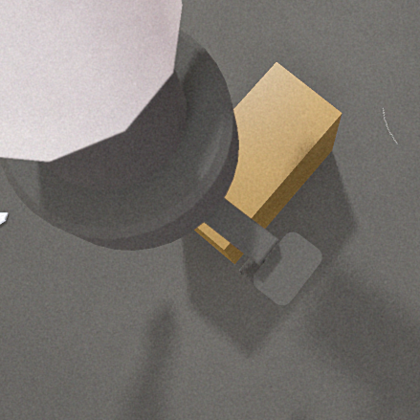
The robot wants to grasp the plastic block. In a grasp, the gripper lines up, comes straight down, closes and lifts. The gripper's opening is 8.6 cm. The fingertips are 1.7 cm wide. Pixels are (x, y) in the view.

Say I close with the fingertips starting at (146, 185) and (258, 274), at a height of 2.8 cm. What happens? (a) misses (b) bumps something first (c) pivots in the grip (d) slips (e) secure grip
e
